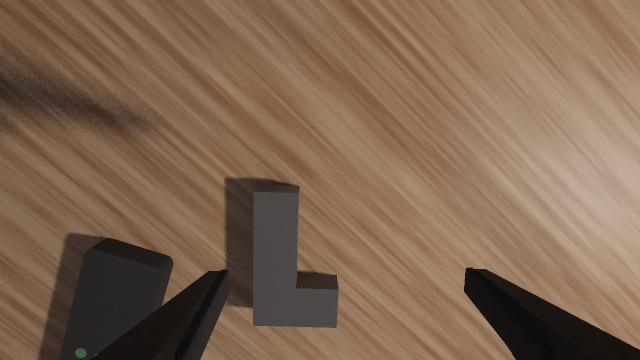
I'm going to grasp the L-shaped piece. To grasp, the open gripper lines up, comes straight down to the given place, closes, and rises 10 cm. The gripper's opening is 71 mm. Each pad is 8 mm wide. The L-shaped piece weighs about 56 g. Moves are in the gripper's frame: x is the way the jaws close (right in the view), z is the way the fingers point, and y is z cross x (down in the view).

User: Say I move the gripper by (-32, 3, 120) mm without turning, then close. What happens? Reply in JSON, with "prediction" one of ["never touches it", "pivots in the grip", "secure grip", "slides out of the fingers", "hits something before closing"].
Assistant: {"prediction": "secure grip"}

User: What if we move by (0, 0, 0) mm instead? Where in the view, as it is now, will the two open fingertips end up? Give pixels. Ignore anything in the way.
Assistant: (228, 281) and (463, 279)

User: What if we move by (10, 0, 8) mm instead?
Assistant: (264, 270) and (485, 268)
